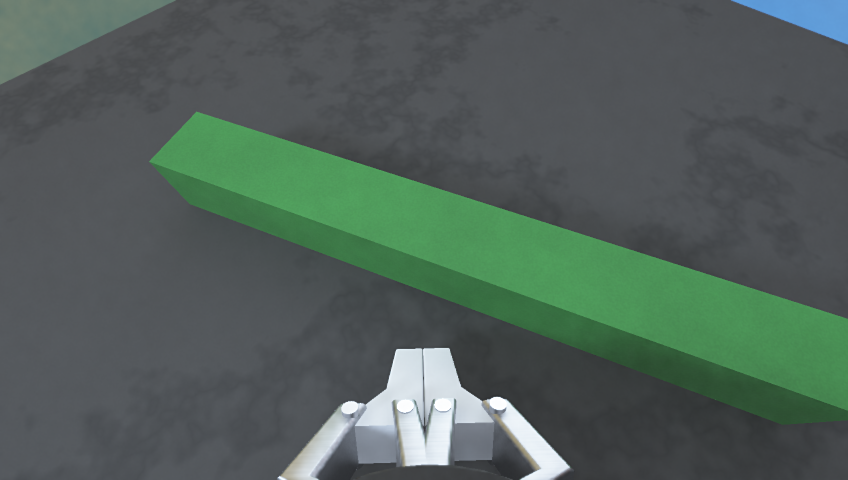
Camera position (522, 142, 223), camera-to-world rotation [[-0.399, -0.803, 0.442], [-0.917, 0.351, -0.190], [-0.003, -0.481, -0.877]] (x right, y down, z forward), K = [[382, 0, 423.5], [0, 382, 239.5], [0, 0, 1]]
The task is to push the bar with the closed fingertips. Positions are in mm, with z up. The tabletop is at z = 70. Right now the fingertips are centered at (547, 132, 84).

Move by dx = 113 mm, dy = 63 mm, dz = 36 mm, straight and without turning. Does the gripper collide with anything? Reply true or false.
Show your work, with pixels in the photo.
Path of the gripper's tip: (423, 364) to (144, 126)
Height above the table: 14 mm to 50 mm
Nothing is in the way.
Answer: false

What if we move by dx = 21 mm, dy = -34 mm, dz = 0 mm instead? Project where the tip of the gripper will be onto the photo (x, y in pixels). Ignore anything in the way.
(480, 279)

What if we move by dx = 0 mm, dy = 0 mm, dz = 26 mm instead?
(422, 347)

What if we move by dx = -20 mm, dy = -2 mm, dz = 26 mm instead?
(457, 412)
